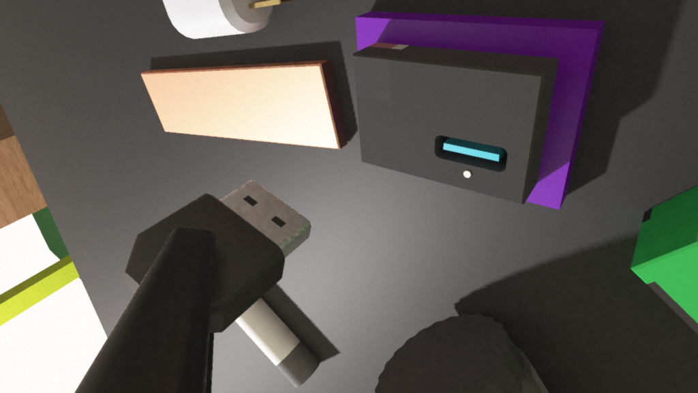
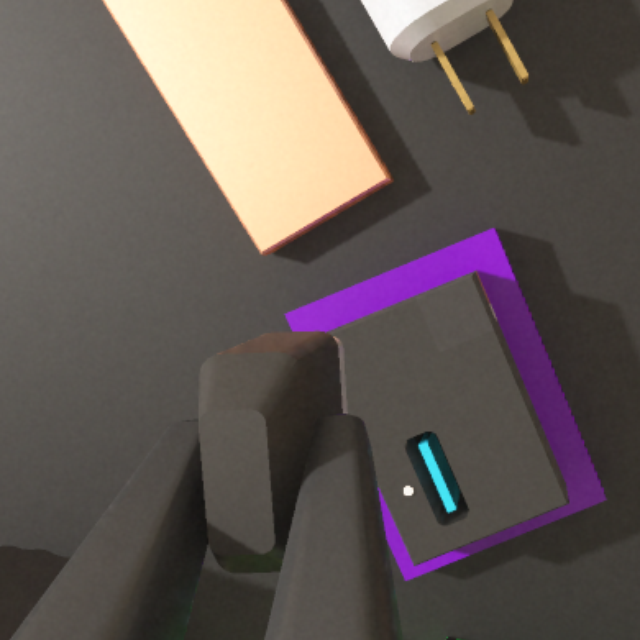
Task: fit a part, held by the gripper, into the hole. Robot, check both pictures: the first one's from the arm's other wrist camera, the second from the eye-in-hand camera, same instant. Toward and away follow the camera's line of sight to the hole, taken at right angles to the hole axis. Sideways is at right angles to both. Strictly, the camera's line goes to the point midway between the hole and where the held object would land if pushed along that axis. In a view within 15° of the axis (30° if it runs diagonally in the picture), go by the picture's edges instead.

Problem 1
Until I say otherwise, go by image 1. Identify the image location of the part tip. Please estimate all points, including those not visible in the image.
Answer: (279, 208)
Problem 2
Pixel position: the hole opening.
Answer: (469, 153)
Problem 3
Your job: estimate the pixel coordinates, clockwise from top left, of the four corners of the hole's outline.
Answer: (434, 134), (508, 148), (505, 173), (434, 156)
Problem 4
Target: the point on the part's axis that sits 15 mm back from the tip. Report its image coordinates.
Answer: (231, 244)
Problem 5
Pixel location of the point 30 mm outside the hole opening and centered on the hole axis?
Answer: (415, 211)
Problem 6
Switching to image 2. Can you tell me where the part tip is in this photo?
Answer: (324, 403)
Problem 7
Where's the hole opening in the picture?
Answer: (437, 478)
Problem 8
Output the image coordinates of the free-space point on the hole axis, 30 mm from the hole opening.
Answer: (417, 538)
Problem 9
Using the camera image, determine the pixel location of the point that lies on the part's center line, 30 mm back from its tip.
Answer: (251, 470)
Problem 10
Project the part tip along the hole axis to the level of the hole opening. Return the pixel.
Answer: (380, 353)
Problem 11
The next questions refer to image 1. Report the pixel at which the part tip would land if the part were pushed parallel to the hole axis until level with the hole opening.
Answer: (379, 134)
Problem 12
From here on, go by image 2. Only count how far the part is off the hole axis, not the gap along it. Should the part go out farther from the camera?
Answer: Yes
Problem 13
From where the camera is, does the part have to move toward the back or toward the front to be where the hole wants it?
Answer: back
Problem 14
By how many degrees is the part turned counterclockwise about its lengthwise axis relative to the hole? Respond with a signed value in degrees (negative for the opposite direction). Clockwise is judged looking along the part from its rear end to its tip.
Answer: -20
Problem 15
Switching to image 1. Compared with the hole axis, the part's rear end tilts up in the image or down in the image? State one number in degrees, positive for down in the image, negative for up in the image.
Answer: 0
